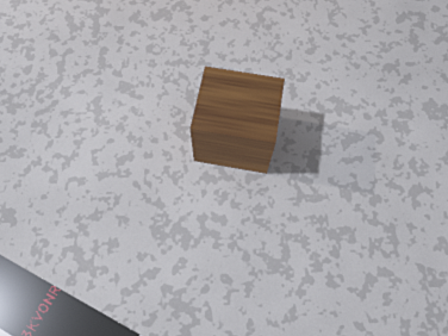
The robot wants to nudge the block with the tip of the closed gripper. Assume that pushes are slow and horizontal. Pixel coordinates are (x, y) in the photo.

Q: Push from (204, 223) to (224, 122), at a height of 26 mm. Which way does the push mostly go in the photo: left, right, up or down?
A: up

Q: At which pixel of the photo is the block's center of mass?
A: (236, 122)

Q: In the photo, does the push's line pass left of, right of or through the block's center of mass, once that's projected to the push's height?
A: Left of it

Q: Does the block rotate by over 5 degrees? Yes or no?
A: Yes
